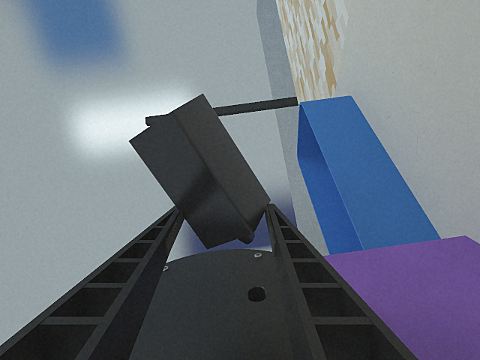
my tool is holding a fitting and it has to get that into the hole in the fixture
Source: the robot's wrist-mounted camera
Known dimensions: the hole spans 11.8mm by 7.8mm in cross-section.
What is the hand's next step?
Tilt the fitting's tail end 24.7 degrees to the right, pivoting on its tip. Turn it 26.2 degrees anticlockwise, as seen from its tail end. Shift the fitting 1.2 mm away from the viewer. Then push it straight in.
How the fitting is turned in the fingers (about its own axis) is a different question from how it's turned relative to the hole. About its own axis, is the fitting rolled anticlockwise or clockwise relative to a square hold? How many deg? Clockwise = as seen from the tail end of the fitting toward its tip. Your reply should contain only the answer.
clockwise, 22.9 degrees
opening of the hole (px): (256, 293)
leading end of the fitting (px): (250, 239)
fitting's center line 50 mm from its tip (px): (185, 143)
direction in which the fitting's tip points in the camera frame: [0.53, 0.81, 0.24]
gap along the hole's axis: 27.7 mm
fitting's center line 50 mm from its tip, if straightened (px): (235, 124)
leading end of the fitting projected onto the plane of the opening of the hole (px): (257, 295)
